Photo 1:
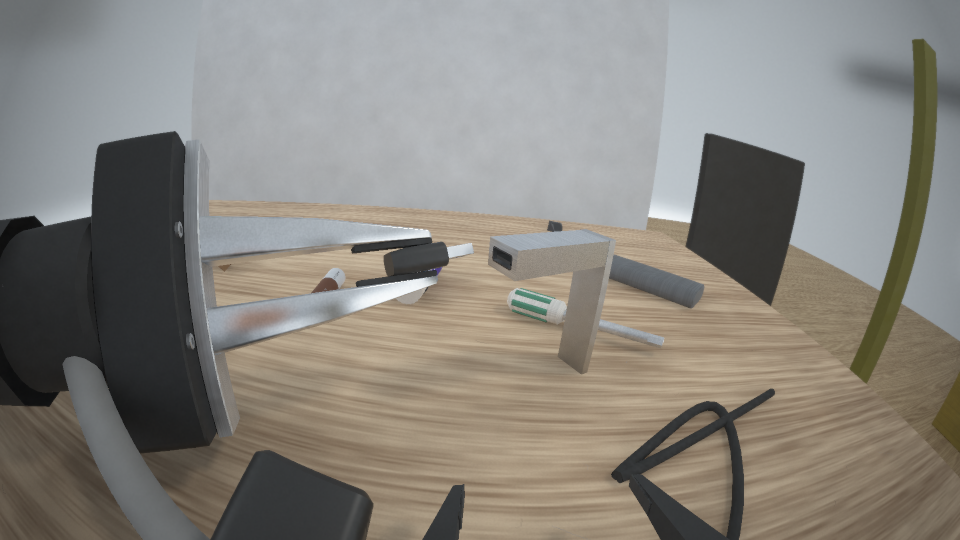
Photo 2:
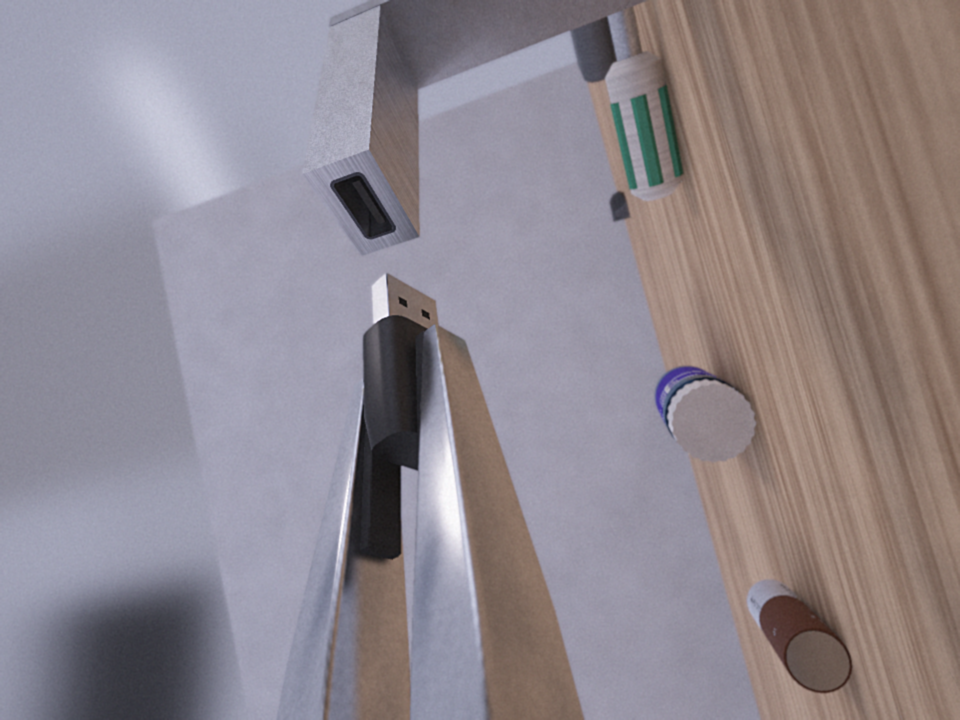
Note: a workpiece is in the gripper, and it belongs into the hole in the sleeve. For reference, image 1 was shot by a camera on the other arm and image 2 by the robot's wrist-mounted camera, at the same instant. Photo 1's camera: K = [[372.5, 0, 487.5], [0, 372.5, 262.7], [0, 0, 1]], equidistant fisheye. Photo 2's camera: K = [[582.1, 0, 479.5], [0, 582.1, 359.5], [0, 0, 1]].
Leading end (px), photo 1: [466, 250]
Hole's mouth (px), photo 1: [501, 258]
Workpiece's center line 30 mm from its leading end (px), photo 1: [398, 262]
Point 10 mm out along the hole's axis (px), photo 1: [480, 260]
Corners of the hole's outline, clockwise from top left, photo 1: [494, 247], [511, 256], [510, 269], [492, 259]
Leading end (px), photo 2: [404, 293]
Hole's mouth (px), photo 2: [364, 207]
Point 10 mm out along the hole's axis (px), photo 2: [361, 246]
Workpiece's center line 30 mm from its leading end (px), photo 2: [416, 429]
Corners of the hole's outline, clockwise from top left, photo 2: [332, 184], [359, 174], [394, 229], [368, 237]
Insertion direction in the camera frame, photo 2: [-0.07, -0.80, 0.60]
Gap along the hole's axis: 8 mm
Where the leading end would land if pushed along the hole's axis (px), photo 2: [404, 264]
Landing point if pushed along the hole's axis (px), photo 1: [482, 248]

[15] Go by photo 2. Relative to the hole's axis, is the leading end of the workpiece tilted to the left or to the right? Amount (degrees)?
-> Left, 3.9°

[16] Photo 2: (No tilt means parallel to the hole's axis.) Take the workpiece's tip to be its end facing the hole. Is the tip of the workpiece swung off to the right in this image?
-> No.

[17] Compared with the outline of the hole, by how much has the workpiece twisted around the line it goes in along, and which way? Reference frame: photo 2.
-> Anticlockwise, 25.2°.

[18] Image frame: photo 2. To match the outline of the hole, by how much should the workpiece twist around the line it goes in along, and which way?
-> Clockwise, 25.2°.

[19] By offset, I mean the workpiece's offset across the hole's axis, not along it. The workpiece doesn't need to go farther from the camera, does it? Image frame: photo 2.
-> No, it doesn't.

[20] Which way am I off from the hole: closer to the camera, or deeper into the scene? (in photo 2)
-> Deeper into the scene.

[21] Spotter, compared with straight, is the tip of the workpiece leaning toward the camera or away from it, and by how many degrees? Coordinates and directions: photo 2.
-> Away from the camera, 2.3°

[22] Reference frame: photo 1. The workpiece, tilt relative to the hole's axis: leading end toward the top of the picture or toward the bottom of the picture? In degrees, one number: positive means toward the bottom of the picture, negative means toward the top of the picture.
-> -4.3

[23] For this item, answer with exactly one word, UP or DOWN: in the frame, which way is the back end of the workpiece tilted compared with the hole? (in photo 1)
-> DOWN

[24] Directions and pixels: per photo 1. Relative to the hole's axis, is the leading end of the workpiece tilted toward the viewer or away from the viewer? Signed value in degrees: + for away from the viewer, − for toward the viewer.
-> -1.5

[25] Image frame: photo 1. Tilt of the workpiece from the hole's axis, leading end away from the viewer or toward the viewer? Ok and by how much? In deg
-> Toward, 1.5°
